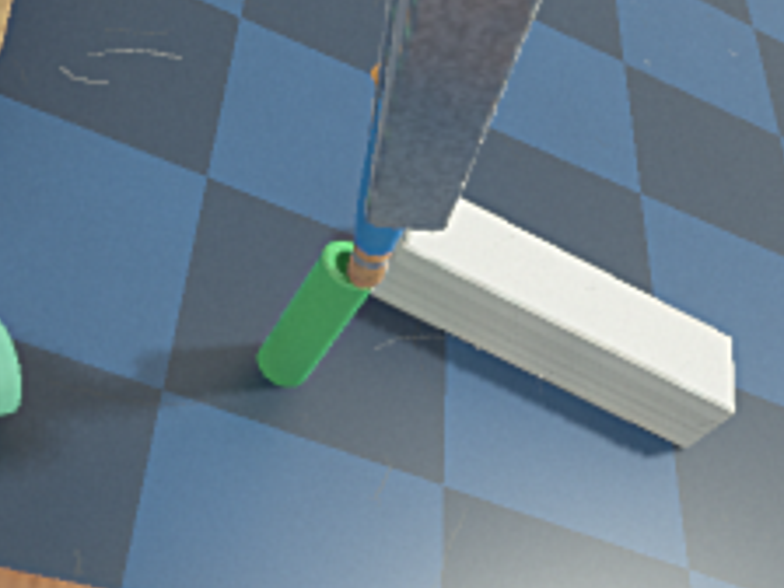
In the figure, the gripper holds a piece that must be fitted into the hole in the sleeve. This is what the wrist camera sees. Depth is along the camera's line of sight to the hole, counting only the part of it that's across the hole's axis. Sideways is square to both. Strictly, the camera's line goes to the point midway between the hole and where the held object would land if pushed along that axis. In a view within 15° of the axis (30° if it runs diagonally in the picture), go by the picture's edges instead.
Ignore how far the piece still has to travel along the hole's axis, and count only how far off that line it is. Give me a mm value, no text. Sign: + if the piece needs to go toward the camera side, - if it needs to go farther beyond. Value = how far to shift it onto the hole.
-2.0

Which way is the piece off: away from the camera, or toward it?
toward

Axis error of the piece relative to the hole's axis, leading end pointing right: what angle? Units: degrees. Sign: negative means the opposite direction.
14
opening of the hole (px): [352, 263]
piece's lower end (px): [363, 279]
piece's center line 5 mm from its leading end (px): [371, 253]
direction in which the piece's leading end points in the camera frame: [-0.10, 0.52, 0.85]
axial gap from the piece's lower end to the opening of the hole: 0.6 mm
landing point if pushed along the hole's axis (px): [361, 282]
